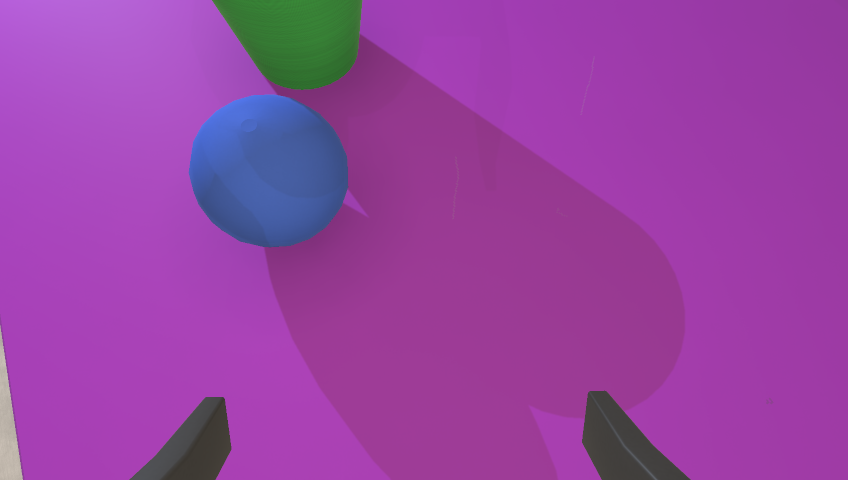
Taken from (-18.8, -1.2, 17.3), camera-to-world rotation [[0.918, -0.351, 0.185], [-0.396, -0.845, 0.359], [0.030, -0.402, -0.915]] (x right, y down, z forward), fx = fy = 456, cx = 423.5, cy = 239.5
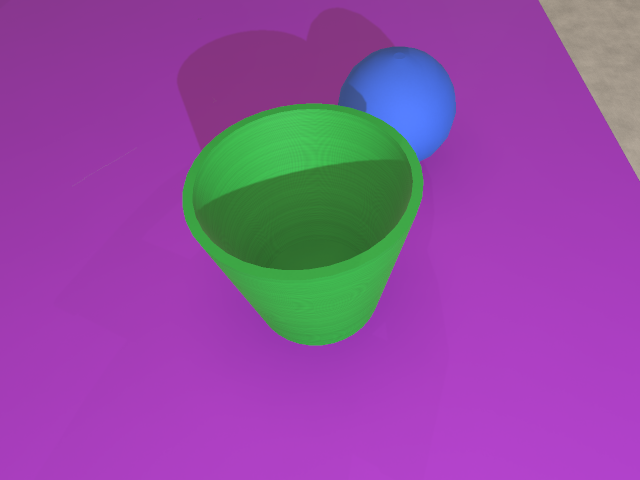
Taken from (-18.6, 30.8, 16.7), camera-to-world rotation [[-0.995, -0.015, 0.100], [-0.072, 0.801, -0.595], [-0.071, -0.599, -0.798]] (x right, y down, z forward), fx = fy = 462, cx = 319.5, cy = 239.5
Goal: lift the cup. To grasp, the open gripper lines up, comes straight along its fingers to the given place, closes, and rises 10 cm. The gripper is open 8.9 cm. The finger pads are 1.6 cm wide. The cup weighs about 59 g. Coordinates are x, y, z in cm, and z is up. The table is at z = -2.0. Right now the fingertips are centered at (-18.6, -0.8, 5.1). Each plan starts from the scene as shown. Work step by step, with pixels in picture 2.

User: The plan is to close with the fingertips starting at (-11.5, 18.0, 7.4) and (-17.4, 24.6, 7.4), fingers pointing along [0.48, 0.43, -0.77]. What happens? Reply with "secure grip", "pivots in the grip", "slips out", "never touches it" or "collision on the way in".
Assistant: Open fingertips: (158, 101) and (316, 267)
Their height above the table: 9.4 cm
Way in: clear.
Between the pads: nothing. They close 2.0 cm short of it.
Answer: never touches it

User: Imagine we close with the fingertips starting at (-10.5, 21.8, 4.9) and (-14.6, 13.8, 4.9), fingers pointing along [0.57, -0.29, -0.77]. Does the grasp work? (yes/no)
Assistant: Open fingertips: (125, 231) and (275, 87)
Their height above the table: 6.9 cm
Way in: clear.
The fingers overlap it by 1.2 cm from their tips.
They meet a corner or a slope.
That's too steep for friction to hold.
Answer: no

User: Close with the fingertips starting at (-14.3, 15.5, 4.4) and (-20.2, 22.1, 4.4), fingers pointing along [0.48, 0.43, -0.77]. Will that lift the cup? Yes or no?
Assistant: Open fingertips: (264, 122) and (415, 254)
Their height above the table: 6.4 cm
Way in: clear.
The fingers overlap it by 1.9 cm from their tips.
Width at the pads: 7.8 cm
Once gripped, the pads press on it about 15° from head-on.
Weight: about 59 g
Center of mass: (311, 246)
The pads can hold that.
Answer: Yes

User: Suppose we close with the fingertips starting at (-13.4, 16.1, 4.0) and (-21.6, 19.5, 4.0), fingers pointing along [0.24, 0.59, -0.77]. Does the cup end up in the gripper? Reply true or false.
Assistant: Open fingertips: (243, 141) and (451, 203)
Their height above the table: 6.0 cm
Way in: clear.
The fingers overlap it by 2.3 cm from their tips.
Width at the pads: 7.0 cm
Once gripped, the pads press on it about 20° from head-on.
Weight: about 59 g
Center of mass: (311, 246)
The pads can hold that.
Answer: true

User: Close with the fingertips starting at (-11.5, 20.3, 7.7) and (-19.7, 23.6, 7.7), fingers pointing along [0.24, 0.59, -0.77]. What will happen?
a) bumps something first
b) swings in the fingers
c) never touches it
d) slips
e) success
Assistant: Open fingertips: (133, 139) and (410, 228)
Their height above the table: 9.7 cm
Way in: clear.
Between the pads: nothing. They close 2.4 cm short of it.
Answer: c
